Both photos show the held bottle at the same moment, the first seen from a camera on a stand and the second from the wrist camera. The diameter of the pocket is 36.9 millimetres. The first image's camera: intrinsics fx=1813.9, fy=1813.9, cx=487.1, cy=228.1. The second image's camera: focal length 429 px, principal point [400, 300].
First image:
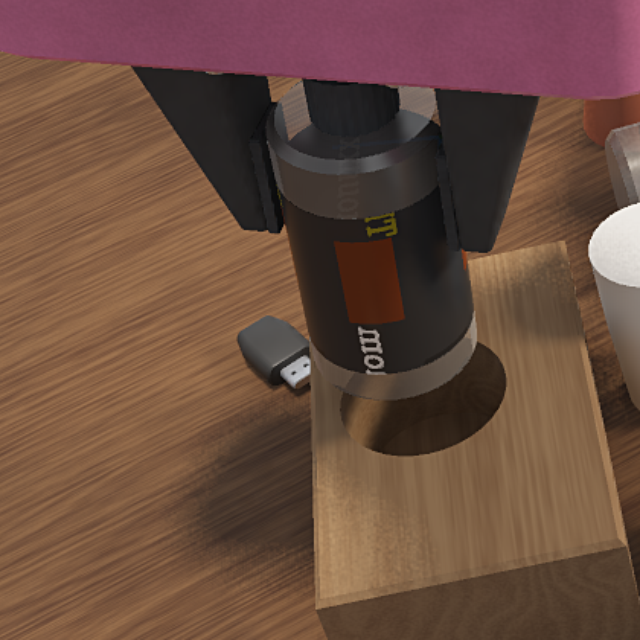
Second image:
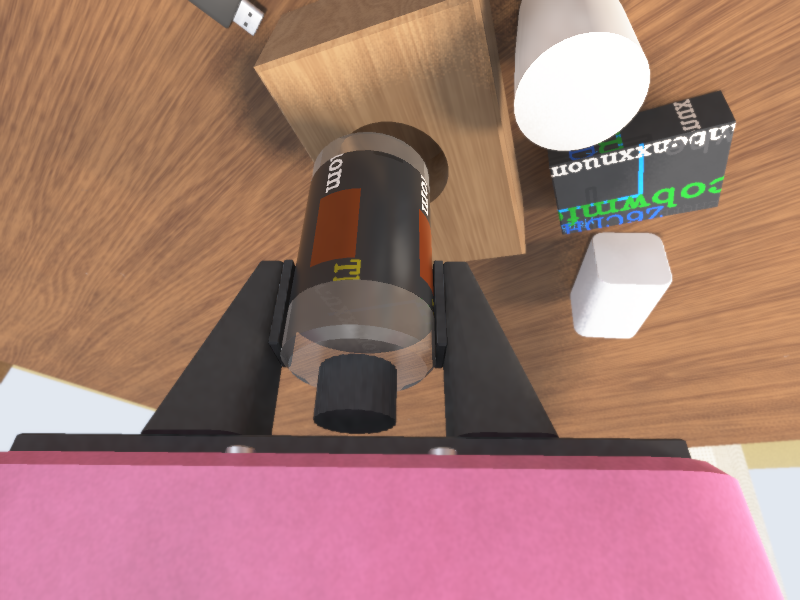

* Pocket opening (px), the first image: [422, 393]
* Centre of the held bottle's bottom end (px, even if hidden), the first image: [396, 347]
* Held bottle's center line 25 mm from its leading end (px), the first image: [381, 260]
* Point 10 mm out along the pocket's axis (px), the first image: [412, 360]
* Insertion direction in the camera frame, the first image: [0.19, 0.76, 0.62]
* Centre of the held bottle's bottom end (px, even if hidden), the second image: [371, 177]
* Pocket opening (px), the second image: [392, 171]
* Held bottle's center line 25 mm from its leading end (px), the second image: [367, 239]
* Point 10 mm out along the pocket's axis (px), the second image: [388, 192]
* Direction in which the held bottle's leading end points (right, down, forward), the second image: [0.01, -0.84, 0.54]
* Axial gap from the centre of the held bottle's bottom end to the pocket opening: 9.0 mm
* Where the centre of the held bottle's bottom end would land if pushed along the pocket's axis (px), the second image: [375, 158]
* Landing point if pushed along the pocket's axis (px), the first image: [405, 377]
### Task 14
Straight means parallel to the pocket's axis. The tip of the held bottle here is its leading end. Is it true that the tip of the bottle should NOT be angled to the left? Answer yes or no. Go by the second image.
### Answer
yes
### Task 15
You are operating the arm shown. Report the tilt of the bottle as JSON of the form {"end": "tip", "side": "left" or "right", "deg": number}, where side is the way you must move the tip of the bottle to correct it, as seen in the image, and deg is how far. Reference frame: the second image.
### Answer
{"end": "tip", "side": "right", "deg": 5.8}
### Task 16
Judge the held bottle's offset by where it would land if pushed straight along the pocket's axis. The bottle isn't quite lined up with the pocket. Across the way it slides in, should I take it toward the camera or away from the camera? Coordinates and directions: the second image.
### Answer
away
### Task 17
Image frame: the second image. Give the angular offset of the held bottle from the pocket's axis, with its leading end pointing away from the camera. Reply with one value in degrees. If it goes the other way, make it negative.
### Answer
1.4
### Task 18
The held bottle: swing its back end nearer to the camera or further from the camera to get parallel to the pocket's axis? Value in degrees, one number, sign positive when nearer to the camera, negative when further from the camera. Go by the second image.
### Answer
-1.4
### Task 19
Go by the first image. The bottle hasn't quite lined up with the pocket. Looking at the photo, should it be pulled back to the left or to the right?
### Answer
It should be pulled back to the right.
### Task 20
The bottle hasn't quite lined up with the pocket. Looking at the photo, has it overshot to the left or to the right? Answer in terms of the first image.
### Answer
It has overshot to the left.
